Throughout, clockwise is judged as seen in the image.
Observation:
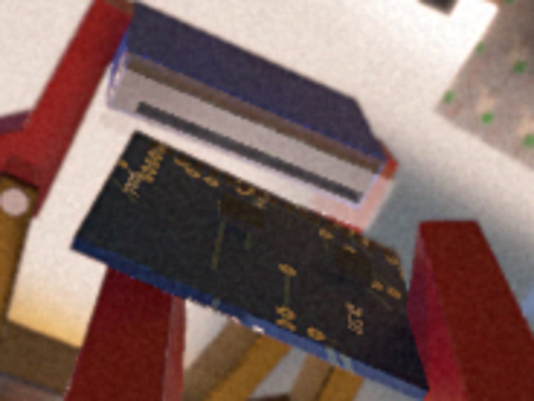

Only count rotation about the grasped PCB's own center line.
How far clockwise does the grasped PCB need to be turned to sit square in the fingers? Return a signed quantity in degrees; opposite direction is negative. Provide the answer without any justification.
-26.0

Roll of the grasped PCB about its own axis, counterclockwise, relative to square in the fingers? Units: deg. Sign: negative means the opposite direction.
-26.0
